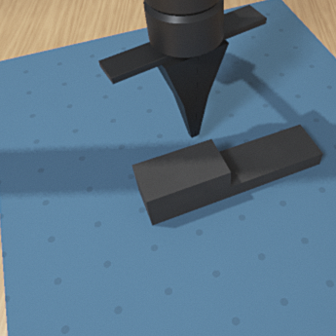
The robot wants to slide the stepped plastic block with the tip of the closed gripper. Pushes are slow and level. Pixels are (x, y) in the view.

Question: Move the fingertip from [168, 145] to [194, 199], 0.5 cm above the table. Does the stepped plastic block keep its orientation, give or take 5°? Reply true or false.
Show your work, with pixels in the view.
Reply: In the view, it goes mostly down.
The center of mass is at [213, 173]. Projected to the push's height, it's at [213, 179].
The push's line passes left of the center of mass.
Pushing down, left of the center of mass, turns it counterclockwise.
Answer: false
